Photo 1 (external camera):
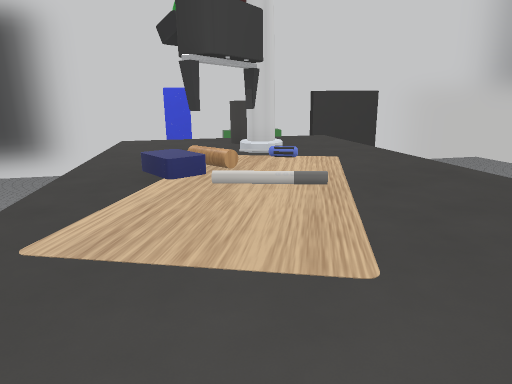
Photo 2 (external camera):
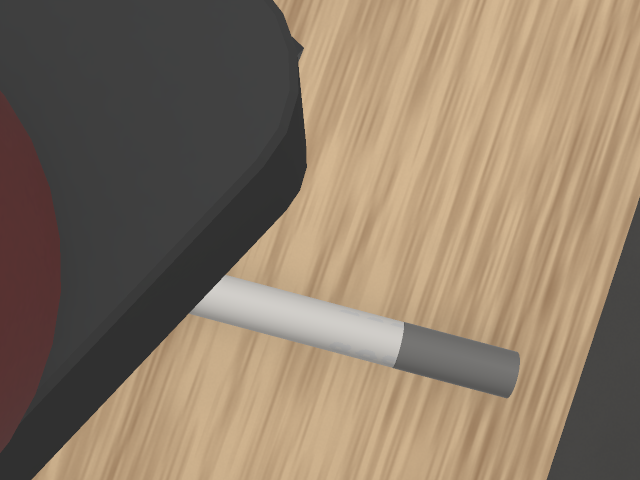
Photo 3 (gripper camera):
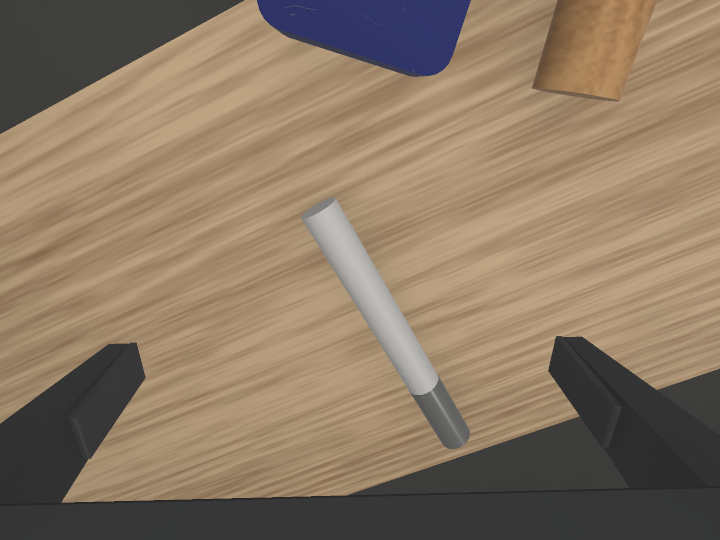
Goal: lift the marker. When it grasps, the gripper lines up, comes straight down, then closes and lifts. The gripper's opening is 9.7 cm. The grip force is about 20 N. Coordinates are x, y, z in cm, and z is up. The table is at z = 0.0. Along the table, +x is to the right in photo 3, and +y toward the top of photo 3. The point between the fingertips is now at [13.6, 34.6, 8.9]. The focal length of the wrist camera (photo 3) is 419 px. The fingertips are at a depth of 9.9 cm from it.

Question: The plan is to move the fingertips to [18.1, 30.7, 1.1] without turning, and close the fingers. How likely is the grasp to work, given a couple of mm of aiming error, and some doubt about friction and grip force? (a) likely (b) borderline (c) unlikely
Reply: b

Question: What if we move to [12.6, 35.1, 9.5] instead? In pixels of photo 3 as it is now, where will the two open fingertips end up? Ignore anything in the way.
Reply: [78, 359] and [522, 352]

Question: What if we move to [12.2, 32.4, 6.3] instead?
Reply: [149, 369] and [457, 363]
